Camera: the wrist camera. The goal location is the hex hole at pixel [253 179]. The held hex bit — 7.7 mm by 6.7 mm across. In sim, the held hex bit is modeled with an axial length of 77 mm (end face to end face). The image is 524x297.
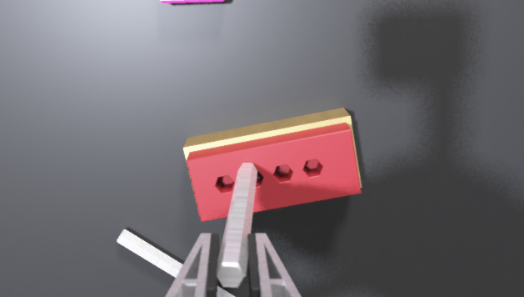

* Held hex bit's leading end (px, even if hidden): (247, 170)
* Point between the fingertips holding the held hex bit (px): (233, 245)
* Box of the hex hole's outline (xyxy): [244, 170, 263, 187]
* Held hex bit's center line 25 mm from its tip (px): (243, 194)
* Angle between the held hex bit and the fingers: 5 degrees
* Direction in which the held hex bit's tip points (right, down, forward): [0.09, -0.22, 0.97]
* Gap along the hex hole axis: 0.3 mm
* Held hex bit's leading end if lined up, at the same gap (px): (253, 179)
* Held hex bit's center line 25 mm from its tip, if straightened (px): (247, 195)
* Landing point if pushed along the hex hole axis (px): (247, 170)

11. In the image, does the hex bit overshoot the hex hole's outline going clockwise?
Yes.

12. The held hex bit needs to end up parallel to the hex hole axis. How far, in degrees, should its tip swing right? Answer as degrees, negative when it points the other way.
-3

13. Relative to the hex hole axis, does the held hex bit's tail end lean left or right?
Left

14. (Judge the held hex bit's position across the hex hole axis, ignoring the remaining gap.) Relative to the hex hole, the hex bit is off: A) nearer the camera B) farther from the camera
A
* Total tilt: 3 degrees
